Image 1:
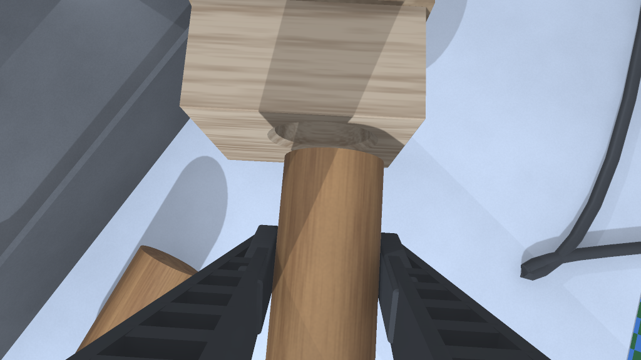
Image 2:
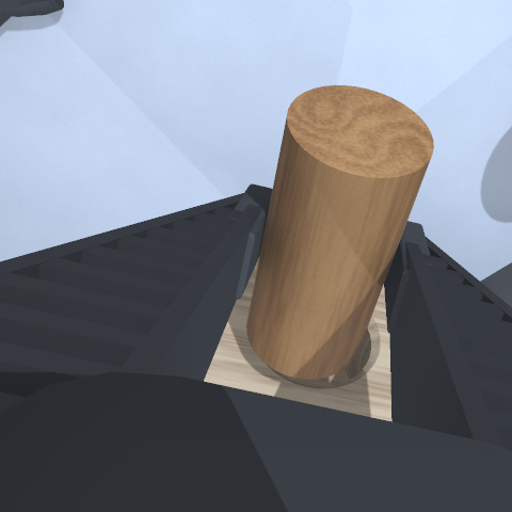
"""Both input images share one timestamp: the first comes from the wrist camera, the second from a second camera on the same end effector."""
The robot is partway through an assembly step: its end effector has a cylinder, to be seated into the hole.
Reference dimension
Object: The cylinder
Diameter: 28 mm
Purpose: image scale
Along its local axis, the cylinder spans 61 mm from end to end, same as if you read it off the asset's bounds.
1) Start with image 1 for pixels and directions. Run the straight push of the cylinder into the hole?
No. Shift the cylinder 3.6 mm left and 6.2 mm away from the camera. Then push it straight in.
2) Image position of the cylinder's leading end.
[334, 161]
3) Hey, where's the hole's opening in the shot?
[322, 139]
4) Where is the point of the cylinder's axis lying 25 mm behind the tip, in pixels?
[327, 250]
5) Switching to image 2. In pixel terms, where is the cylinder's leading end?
[304, 329]
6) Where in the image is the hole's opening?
[317, 333]
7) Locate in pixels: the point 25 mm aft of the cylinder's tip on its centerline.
[324, 259]
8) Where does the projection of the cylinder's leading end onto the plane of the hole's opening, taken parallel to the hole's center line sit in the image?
[299, 349]
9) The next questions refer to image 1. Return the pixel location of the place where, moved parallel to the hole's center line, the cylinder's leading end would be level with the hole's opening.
[335, 134]
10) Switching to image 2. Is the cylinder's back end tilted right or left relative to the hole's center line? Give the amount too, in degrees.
1 degree right
